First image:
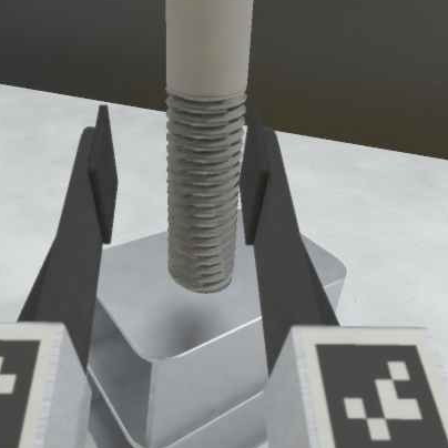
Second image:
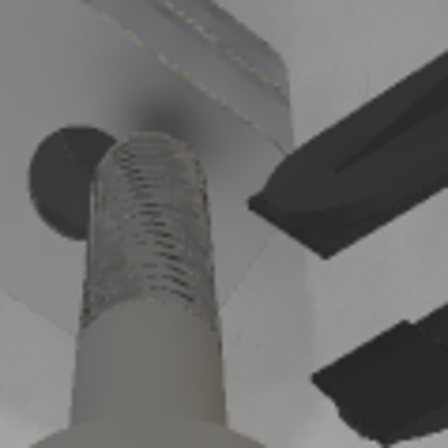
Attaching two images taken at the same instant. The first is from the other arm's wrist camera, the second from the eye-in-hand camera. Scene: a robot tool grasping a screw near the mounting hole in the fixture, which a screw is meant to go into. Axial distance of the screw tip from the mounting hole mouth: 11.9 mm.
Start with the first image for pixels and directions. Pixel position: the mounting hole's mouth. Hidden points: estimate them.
[201, 272]

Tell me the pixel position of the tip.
[200, 269]

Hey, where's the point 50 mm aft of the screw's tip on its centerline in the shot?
[205, 113]

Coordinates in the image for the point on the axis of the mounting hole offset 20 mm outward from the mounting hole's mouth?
[208, 222]

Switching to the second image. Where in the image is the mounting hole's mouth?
[82, 185]

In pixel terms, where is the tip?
[149, 190]

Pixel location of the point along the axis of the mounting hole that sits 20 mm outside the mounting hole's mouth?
[67, 226]

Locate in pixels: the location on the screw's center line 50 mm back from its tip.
[148, 338]

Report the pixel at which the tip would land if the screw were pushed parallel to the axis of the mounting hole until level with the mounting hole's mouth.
[155, 167]

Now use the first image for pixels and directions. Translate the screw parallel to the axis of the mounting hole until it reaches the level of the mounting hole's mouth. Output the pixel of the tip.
[196, 300]

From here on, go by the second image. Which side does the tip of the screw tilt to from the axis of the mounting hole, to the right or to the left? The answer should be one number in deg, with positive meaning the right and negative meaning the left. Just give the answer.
-5

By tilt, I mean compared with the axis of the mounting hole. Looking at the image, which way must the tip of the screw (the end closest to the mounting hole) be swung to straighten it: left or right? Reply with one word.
right

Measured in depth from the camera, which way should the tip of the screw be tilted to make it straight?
Away from the camera

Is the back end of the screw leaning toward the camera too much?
No

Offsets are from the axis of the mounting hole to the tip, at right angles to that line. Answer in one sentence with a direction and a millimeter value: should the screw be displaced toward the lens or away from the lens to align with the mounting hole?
It should be displaced 7.7 mm away from the lens.

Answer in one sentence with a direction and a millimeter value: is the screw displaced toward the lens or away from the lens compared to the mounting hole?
It is displaced 7.7 mm toward the lens.

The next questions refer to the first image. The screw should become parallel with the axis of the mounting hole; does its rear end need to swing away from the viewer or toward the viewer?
away

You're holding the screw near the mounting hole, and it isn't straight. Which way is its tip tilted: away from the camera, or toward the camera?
away
